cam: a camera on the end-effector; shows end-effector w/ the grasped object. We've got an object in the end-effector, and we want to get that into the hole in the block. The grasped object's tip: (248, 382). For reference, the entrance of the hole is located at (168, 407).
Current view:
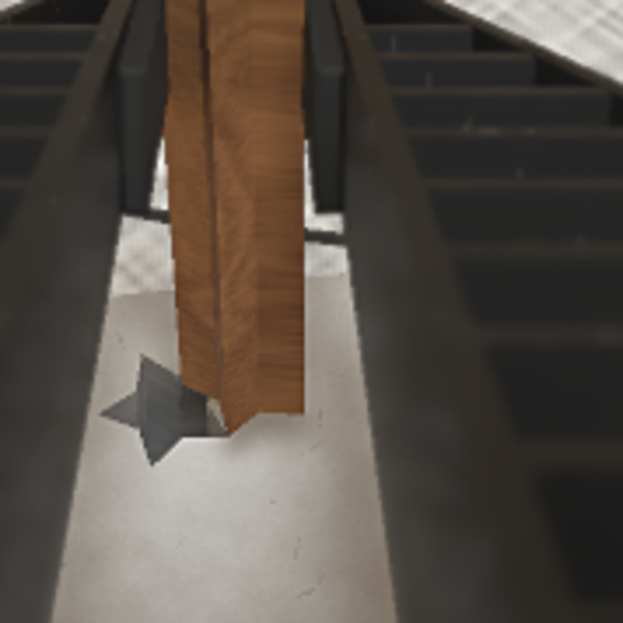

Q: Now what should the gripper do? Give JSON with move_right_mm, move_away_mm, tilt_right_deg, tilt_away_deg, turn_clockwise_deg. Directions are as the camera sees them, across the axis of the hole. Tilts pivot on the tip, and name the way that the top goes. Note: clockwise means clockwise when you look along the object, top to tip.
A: {"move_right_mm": -8.8, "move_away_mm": 6.2, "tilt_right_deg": 1, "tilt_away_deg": -3, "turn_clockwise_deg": -6}
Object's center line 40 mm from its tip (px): (239, 101)
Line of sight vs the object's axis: 37°
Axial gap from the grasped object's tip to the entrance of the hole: 12.8 mm
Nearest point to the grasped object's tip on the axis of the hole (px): (163, 338)
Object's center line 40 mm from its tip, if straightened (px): (244, 117)
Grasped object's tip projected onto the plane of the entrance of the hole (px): (249, 451)
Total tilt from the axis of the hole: 3°
